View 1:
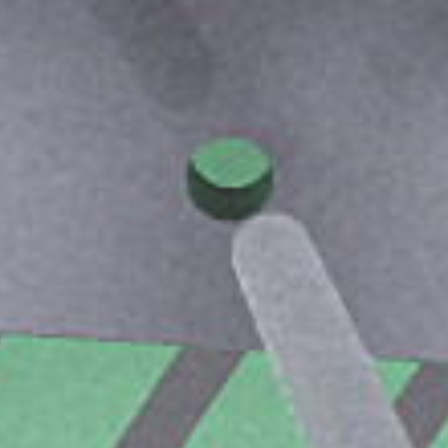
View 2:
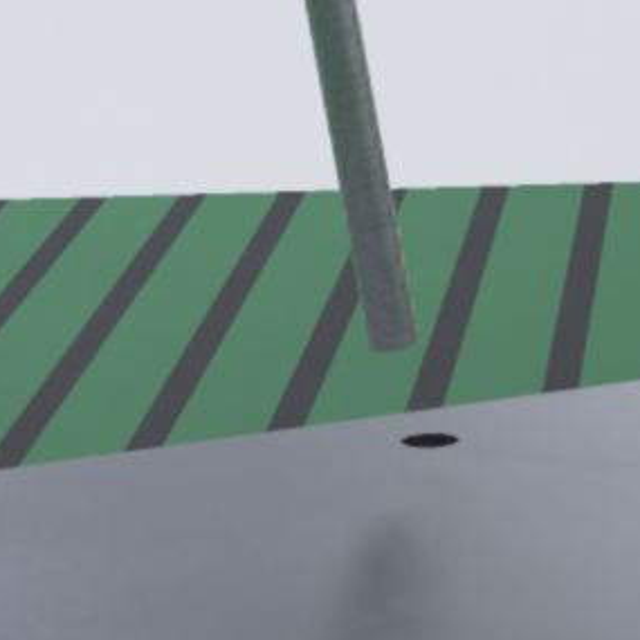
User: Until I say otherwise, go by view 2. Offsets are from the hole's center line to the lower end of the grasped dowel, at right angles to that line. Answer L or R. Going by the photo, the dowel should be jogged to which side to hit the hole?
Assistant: R
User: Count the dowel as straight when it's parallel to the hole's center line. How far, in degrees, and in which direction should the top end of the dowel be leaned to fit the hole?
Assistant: 8° to the right
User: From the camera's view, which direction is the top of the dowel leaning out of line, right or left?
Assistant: Left
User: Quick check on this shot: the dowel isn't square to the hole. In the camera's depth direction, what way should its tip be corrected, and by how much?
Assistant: Toward the camera, 3°
